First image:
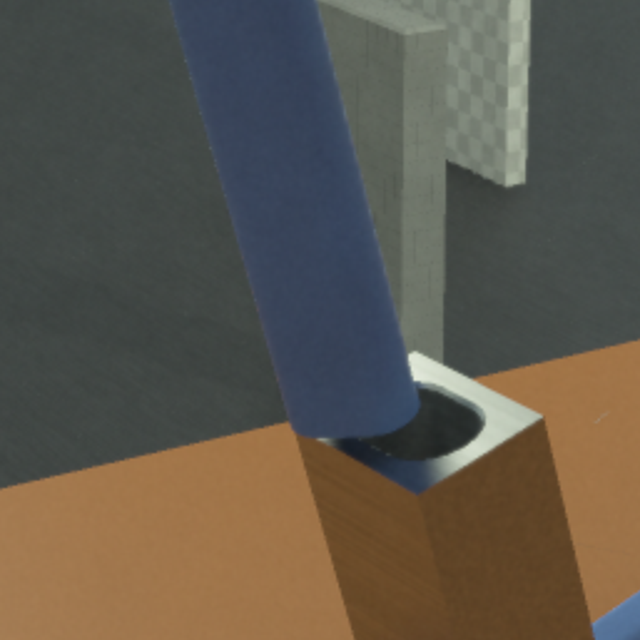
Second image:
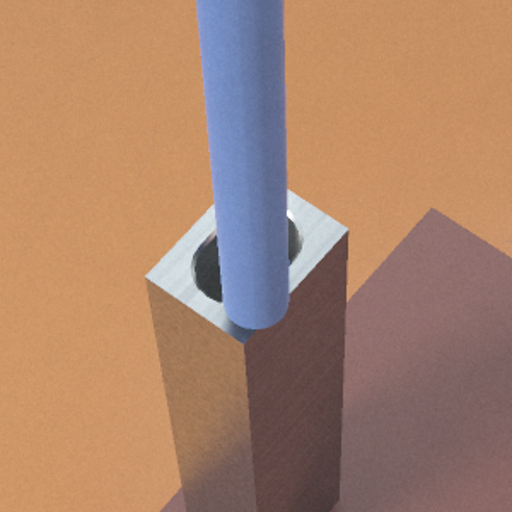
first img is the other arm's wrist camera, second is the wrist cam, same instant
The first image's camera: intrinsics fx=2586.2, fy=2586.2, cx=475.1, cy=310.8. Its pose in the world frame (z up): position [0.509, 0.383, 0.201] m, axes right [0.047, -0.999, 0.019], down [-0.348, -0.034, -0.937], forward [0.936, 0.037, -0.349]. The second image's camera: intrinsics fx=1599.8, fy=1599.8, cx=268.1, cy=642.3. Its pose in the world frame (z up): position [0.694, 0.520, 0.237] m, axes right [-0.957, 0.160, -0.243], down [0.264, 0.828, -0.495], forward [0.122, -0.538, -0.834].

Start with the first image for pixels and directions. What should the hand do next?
Twist the grasped oblong peg 39 deg clockwise, as seen from its back end. Move the grasped oblong peg 4.8 mm right and 0.9 mm to the near side. Then slide it straight in.
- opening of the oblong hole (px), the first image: (415, 420)
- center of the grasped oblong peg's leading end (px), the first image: (355, 415)
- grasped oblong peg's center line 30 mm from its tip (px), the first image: (268, 94)
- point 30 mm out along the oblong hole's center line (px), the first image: (332, 99)
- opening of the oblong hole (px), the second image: (247, 252)
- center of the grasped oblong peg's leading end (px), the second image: (256, 283)
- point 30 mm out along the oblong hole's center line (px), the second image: (233, 54)
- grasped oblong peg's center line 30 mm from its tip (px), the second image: (245, 86)
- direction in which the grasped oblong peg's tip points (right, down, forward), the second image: [0.02, 0.35, 0.94]
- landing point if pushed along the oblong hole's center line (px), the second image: (256, 291)
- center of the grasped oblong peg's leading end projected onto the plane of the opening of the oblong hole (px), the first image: (358, 429)
